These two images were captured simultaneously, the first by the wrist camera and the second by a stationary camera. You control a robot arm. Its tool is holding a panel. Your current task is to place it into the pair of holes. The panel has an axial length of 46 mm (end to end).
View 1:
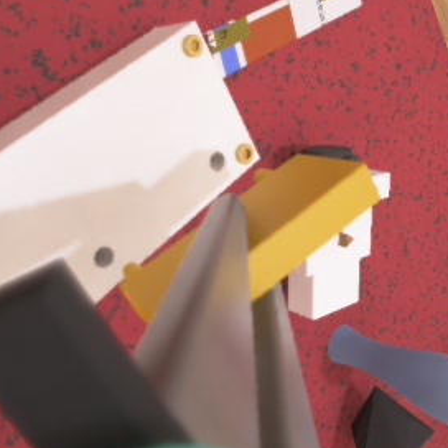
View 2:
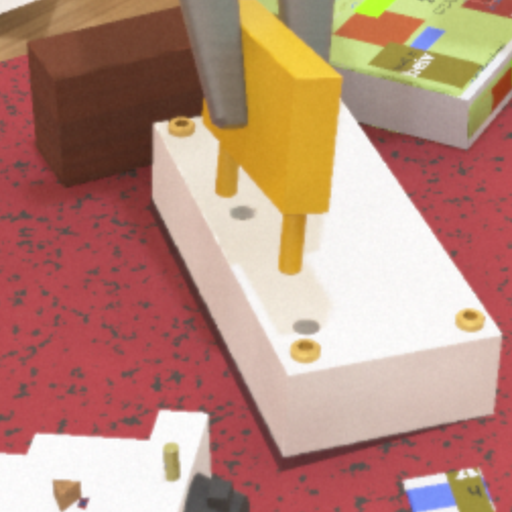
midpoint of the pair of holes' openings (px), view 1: [164, 206]
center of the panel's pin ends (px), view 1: [198, 221]
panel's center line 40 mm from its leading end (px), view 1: [267, 250]
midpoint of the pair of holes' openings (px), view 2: [273, 266]
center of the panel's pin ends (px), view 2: [256, 231]
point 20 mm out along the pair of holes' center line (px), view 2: [277, 191]
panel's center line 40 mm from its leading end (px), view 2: [271, 59]
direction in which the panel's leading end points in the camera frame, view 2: [-0.12, 0.97, 0.22]
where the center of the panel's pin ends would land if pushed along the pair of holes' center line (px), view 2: [254, 273]
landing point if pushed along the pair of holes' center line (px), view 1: [175, 216]
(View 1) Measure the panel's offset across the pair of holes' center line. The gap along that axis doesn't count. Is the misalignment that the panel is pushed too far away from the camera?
Yes
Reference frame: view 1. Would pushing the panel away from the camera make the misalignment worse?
Yes
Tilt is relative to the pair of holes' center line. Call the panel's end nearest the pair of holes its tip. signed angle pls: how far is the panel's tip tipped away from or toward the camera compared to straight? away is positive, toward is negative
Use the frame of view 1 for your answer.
+12.1°
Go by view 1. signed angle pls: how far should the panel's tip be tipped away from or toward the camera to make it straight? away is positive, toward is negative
-12.1°
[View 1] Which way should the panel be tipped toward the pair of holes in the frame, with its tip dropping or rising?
dropping
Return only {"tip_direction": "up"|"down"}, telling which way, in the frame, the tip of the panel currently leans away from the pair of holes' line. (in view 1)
{"tip_direction": "up"}
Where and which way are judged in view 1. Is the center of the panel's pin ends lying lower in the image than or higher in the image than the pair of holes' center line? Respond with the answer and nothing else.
lower
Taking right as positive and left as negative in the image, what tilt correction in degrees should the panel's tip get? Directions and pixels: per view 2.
2.2°
